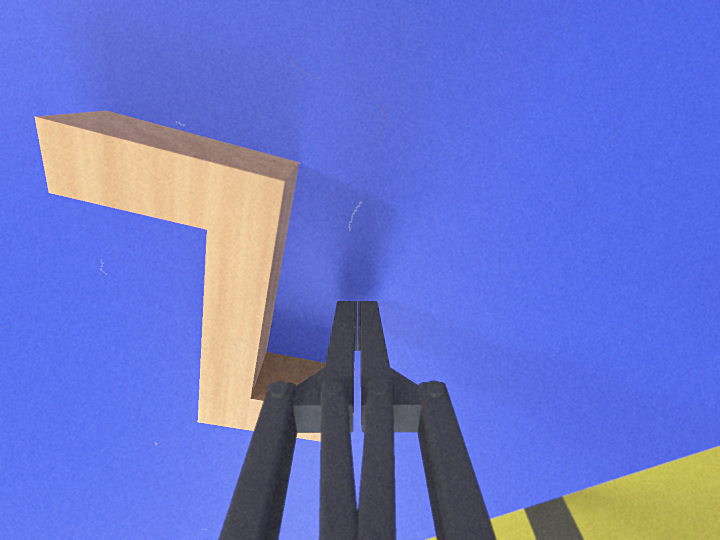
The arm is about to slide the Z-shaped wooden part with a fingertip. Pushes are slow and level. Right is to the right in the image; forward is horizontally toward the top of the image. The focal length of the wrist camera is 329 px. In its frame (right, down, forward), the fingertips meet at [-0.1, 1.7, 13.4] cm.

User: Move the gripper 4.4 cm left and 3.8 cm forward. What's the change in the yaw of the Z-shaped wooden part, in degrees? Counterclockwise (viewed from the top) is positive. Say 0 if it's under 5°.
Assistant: 20
